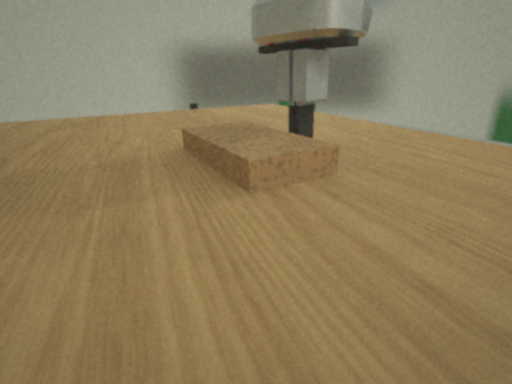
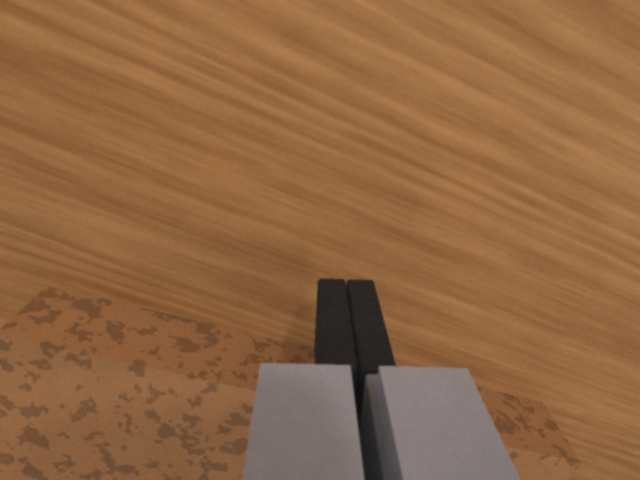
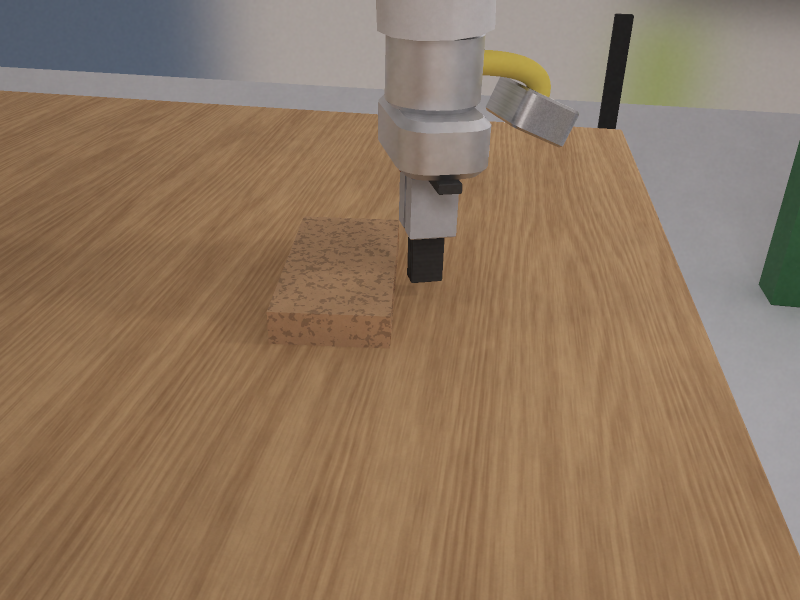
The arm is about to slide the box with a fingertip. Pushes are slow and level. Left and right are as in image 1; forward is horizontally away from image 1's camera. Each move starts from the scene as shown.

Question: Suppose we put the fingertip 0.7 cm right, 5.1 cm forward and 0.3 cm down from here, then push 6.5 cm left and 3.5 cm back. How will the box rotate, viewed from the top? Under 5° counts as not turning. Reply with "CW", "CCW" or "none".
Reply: CCW

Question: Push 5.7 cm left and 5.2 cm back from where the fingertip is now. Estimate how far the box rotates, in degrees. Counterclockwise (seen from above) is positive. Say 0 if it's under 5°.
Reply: -37

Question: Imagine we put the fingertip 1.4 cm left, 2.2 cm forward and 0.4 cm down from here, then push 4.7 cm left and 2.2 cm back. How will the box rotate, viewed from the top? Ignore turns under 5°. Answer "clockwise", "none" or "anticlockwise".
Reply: anticlockwise

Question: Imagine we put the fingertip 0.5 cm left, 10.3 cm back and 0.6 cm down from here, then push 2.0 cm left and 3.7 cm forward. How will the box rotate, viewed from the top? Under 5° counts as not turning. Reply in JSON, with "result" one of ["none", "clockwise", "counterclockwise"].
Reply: {"result": "none"}

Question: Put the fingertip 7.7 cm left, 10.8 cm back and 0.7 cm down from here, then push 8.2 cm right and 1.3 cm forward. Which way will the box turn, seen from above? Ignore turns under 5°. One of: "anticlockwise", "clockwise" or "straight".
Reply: anticlockwise

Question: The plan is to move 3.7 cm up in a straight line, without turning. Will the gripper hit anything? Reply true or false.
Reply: false

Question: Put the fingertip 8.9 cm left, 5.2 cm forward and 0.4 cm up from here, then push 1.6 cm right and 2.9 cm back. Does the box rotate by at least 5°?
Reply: No

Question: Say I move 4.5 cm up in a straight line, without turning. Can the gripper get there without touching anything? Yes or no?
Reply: Yes

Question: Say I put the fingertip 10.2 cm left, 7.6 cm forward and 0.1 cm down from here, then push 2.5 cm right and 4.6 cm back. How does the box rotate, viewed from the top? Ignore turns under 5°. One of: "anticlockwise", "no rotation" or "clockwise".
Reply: no rotation

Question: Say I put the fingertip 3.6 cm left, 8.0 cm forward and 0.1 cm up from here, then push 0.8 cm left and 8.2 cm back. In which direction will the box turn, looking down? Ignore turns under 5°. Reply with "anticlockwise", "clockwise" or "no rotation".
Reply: anticlockwise
